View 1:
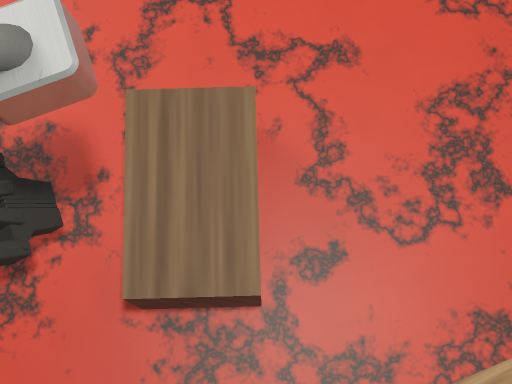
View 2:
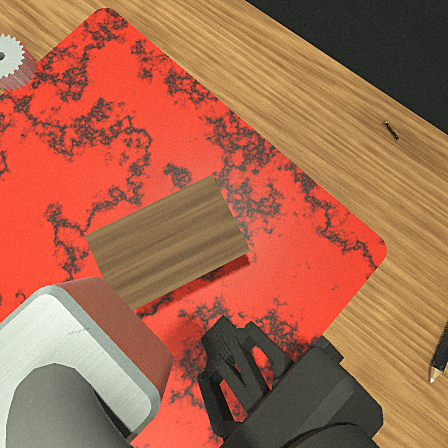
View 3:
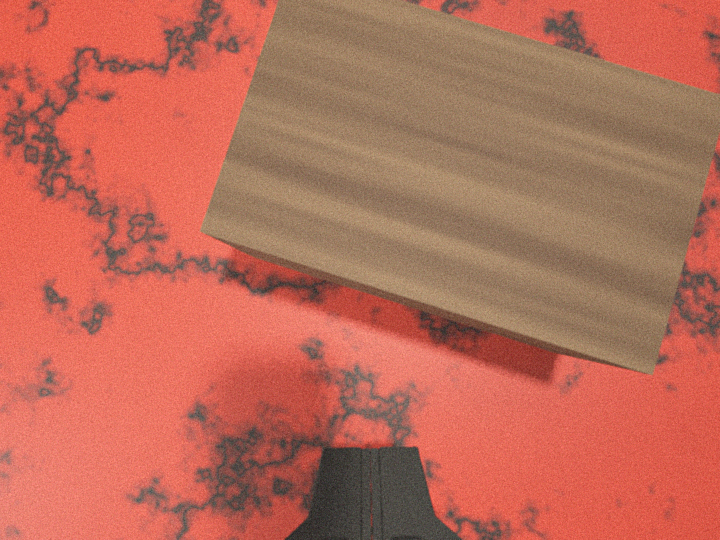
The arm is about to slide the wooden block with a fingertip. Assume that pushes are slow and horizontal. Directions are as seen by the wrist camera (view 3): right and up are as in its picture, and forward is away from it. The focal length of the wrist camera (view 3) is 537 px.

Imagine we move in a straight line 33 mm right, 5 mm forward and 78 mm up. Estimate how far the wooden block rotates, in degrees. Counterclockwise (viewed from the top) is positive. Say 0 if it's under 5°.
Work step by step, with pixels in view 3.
The push goes from [370, 461] to [496, 160].
In view 3, it goes mostly up.
The center of mass is at [445, 193]. Projected to the push's height, it's at [448, 189].
The push's line passes right of the center of mass.
Pushing up, right of the center of mass, turns it counterclockwise.
Answer: 25

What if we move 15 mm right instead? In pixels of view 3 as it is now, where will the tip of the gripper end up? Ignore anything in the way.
[430, 461]

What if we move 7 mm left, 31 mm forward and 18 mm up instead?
[344, 368]
